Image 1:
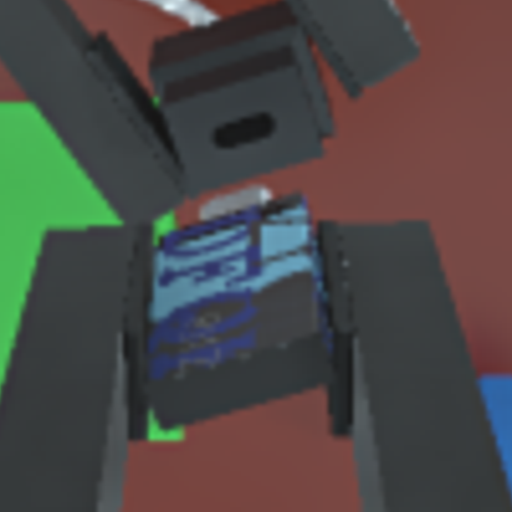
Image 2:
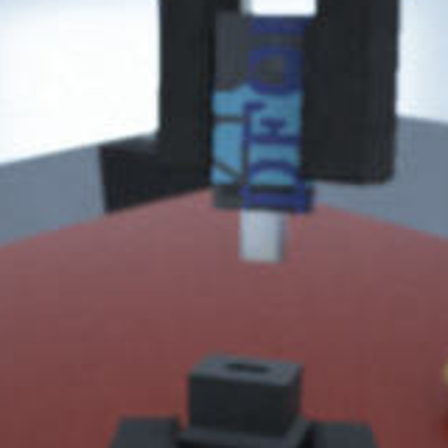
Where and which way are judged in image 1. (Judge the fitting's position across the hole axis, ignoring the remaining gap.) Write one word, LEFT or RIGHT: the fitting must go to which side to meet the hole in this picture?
RIGHT
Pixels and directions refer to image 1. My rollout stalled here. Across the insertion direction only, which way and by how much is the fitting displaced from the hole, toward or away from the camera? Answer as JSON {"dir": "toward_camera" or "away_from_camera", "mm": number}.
{"dir": "away_from_camera", "mm": 2}
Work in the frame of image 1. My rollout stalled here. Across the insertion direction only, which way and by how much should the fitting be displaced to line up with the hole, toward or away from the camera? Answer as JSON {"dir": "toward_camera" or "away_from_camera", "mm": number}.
{"dir": "toward_camera", "mm": 2}
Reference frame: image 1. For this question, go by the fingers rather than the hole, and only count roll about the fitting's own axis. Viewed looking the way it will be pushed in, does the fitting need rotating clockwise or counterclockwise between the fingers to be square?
clockwise
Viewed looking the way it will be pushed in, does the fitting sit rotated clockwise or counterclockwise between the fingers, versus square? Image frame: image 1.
counterclockwise
